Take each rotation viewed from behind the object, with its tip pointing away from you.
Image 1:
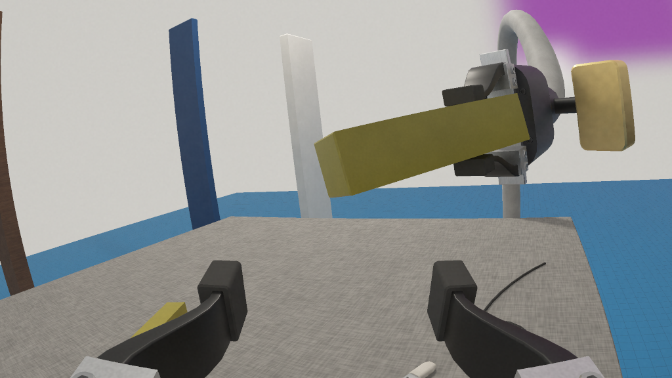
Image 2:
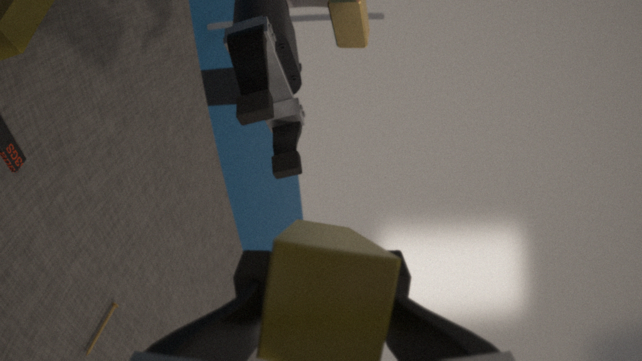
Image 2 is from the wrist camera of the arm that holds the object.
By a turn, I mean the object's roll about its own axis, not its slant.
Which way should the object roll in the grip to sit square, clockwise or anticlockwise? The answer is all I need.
anticlockwise
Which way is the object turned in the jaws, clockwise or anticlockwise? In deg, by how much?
9.2° clockwise
